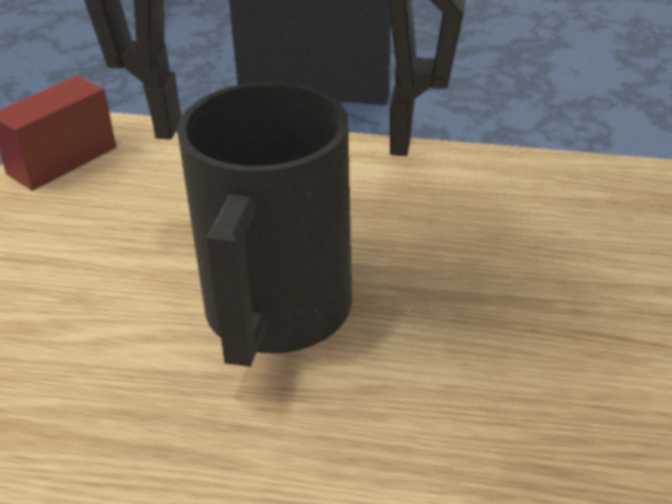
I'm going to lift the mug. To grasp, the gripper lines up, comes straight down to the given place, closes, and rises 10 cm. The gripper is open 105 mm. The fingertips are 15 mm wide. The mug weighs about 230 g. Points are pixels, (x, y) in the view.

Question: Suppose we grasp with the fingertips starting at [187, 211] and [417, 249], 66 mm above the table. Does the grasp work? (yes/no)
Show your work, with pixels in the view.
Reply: Way in: a finger hits the mug at [181, 129].
Answer: no
